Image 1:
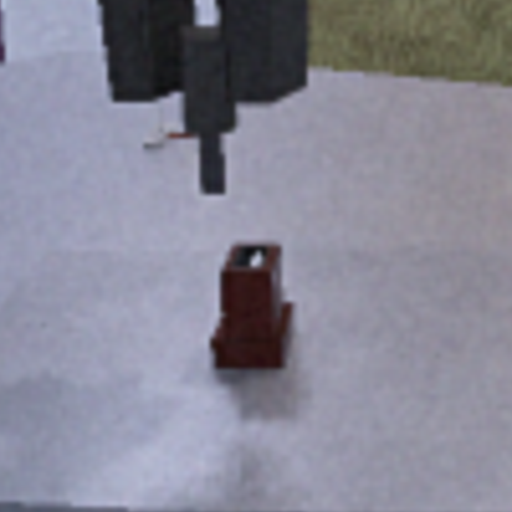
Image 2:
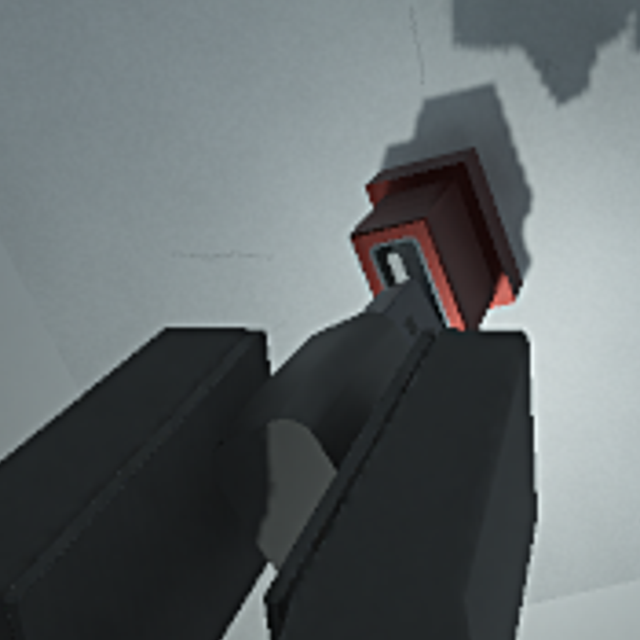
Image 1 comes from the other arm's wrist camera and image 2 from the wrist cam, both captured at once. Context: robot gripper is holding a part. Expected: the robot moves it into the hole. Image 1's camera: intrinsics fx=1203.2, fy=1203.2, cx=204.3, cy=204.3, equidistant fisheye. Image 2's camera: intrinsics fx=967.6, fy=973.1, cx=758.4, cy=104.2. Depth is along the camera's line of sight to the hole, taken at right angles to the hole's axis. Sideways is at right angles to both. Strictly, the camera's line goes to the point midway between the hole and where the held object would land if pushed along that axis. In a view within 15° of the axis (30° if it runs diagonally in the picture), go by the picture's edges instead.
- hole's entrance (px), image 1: (251, 257)
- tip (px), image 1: (212, 185)
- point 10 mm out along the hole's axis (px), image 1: (248, 206)
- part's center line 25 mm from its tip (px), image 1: (206, 55)
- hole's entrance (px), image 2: (411, 290)
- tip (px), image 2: (424, 331)
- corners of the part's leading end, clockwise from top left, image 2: (377, 291), (414, 275), (469, 369), (433, 385)
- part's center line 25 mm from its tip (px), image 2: (321, 471)
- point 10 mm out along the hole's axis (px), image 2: (383, 332)
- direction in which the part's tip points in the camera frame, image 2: [0.00, -0.23, 0.97]
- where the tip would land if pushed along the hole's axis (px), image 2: (460, 270)
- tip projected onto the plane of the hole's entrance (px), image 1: (216, 258)
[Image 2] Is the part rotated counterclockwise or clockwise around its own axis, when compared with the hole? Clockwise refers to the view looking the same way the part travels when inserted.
counterclockwise
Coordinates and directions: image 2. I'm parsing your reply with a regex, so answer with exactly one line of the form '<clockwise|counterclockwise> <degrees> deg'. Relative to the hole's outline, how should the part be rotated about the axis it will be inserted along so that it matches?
clockwise 11 deg
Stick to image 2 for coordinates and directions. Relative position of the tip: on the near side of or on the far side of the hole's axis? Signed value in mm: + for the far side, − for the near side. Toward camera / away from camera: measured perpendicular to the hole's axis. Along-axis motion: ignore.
-6
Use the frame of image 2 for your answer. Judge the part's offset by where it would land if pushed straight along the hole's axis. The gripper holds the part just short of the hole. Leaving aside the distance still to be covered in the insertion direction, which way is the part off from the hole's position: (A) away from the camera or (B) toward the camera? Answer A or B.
B
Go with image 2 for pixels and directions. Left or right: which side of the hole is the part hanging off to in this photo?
right
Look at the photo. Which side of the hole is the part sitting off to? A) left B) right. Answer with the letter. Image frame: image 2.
B
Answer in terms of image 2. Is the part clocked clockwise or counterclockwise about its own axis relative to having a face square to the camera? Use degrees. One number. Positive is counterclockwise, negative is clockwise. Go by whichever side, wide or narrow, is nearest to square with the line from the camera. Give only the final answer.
-28
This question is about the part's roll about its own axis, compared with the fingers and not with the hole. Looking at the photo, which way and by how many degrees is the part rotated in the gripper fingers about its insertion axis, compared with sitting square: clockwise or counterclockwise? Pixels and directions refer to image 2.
counterclockwise, 26°
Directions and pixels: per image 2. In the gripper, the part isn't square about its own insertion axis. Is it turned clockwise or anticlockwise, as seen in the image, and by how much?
anticlockwise, 26°
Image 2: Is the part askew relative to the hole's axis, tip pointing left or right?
right
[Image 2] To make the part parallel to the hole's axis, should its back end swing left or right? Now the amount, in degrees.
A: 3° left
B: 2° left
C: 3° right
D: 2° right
C
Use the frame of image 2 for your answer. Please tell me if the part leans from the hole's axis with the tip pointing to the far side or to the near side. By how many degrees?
far side, 1°
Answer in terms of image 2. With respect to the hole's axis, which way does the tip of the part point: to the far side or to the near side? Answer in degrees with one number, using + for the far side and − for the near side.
+1
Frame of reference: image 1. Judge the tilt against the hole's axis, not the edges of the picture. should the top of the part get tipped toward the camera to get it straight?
no
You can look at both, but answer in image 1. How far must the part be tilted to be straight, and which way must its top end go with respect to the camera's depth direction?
3 degrees, top end away from the camera
